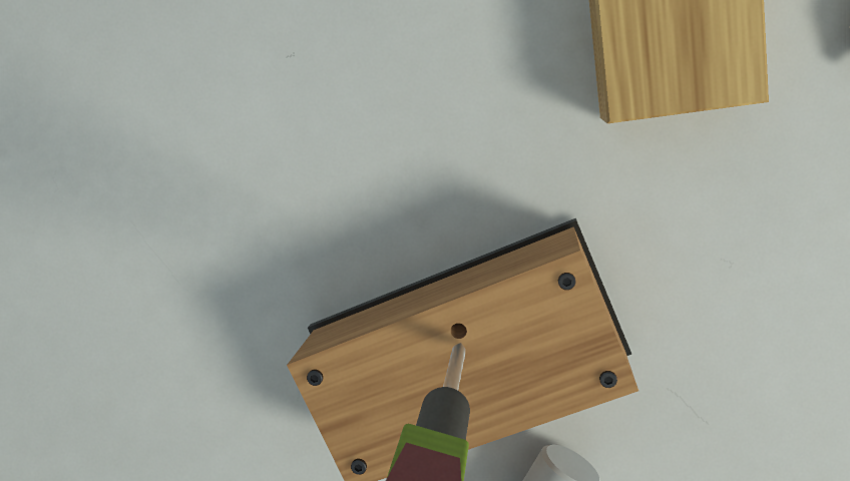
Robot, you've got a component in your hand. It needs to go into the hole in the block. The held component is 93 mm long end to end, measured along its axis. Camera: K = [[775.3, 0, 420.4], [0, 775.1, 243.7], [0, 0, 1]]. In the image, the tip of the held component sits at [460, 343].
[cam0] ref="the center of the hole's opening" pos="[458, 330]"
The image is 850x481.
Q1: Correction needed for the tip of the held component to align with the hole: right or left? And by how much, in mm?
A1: 1.1 mm left

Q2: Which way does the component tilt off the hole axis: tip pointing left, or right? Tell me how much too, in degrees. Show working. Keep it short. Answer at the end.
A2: Tip at [460, 343]
30 mm back along its center line: [448, 396]
If it were straight, that would be at [448, 396]
The difference has a component of 0.0 px right
At about 4.97 px/mm, that's 0.0 / 4.97 = 0.0 mm
Its back end leans asin(0.0 / 30) = 0° that way
So: 0°

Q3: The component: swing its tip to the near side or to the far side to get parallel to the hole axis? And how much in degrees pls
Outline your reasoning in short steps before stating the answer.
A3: Tip at [460, 343]
30 mm back along its center line: [448, 396]
If it were straight, that would be at [448, 396]
The difference has a component of 0.0 px to the near side
At about 4.56 px/mm, that's 0.0 / 4.56 = 0.0 mm
Its back end leans asin(0.0 / 30) = 0° that way
So: 0°

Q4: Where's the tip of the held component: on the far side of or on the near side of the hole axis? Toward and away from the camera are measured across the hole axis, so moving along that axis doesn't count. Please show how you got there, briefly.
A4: Tip at [460, 343], hole at [458, 330]
Gap along the axis ≈ 0.2 mm
Pushed straight in, it lands at [460, 343]
Its miss has a component of 11.5 px to the far side
Scale that way ≈ 3.94 px/mm
Offset = 11.5 / 3.94 = 2.9 mm
So: far side
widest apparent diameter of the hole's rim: 17 px
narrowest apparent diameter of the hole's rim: 15 px
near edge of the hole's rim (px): [460, 323]
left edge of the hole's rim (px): [450, 329]
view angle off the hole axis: 20°
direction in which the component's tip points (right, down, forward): [0.13, -0.23, 0.96]
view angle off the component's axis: 21°
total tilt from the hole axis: 0°
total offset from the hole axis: 3.1 mm
